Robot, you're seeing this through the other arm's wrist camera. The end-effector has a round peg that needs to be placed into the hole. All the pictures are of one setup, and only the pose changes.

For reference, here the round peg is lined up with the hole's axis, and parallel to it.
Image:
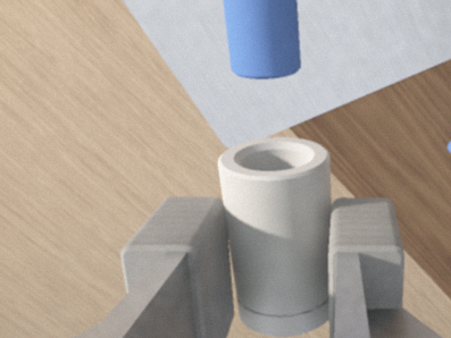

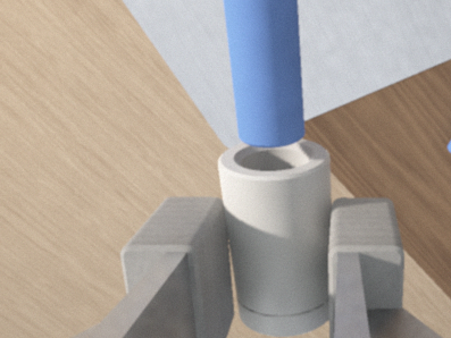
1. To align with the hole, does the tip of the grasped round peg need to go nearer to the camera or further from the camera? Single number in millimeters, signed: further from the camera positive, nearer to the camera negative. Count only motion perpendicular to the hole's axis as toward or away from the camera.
0.1

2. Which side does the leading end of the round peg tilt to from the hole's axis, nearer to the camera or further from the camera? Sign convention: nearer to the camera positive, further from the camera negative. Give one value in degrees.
-0.1

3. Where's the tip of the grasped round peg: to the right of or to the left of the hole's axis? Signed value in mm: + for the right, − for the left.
0.0

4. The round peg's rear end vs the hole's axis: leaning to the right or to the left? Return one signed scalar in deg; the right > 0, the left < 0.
0.3

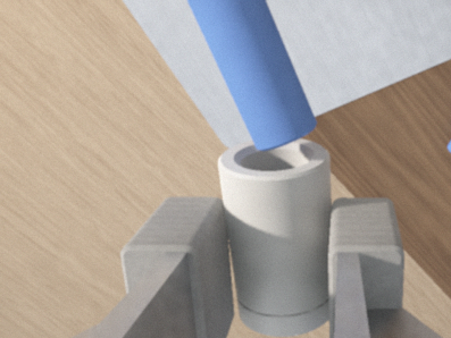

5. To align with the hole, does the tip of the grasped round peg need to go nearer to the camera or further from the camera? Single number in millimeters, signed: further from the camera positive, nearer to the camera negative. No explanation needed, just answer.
0.8

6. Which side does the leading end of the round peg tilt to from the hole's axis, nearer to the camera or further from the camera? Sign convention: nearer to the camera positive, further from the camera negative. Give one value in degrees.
9.3

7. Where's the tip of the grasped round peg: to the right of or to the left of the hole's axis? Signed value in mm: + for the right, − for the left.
2.1

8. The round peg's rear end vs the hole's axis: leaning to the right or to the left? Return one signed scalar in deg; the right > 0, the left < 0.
-19.7

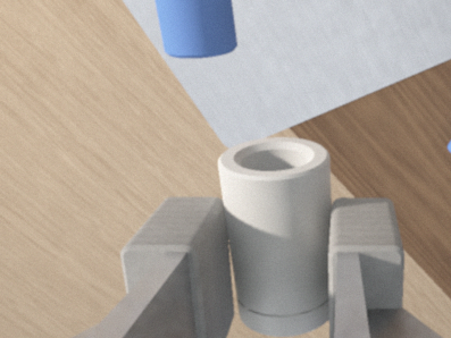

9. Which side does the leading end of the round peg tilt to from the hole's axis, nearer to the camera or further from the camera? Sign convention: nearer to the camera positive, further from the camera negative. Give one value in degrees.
1.0

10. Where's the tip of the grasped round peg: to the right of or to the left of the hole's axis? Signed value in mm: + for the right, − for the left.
-8.0

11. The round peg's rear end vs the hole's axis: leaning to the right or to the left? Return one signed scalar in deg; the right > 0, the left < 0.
-1.2

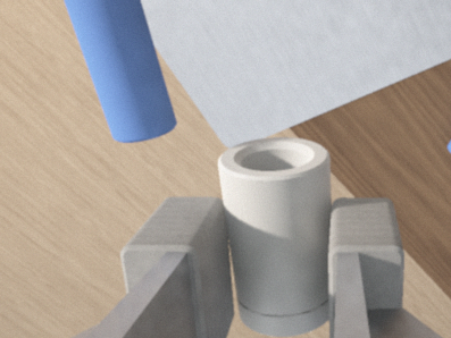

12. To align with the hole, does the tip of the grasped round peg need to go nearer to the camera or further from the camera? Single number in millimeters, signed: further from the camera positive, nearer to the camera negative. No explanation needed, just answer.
-7.5

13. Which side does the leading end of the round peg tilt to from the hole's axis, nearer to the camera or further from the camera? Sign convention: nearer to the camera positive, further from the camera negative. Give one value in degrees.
2.8

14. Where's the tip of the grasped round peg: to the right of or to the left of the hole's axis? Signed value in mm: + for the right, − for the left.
-17.2

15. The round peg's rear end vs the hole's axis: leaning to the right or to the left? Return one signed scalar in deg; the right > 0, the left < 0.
-7.0

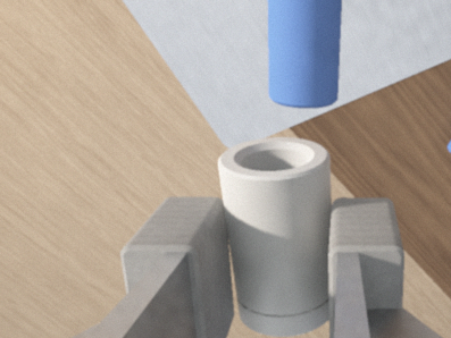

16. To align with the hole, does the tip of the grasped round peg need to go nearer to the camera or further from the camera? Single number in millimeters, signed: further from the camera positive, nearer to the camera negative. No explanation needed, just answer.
1.7

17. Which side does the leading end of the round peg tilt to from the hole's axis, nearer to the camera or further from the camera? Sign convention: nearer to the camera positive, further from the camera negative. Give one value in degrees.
1.8

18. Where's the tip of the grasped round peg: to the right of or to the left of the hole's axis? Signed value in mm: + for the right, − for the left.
4.6

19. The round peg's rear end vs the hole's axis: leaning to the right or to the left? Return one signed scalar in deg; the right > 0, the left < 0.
4.3

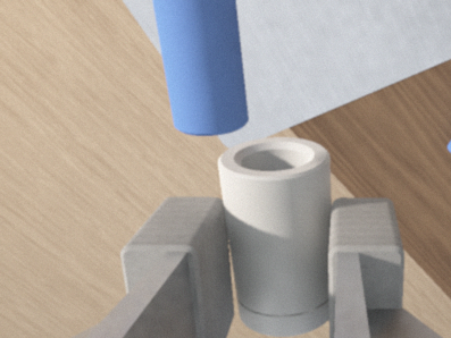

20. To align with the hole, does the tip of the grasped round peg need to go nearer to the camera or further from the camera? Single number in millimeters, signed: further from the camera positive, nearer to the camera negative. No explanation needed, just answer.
6.6

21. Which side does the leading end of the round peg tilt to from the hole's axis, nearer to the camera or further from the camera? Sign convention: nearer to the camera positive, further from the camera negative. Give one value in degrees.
0.0

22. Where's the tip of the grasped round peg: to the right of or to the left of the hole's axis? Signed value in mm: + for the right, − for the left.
-7.6

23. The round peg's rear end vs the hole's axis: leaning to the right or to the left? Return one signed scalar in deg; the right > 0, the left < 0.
0.0

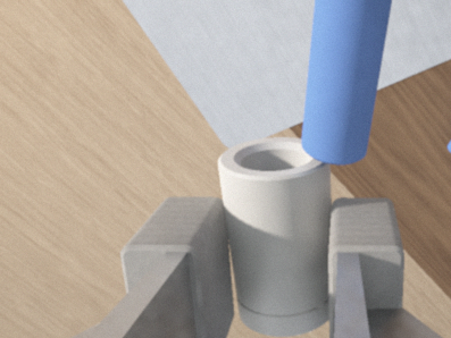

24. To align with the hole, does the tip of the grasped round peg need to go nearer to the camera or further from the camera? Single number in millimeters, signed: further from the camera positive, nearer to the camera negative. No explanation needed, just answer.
1.9

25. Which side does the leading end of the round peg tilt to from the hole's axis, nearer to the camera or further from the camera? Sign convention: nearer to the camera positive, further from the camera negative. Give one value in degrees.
-7.6

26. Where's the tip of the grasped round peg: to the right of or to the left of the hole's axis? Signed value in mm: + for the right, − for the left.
8.4

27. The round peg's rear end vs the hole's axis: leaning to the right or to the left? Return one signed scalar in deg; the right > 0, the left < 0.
8.2
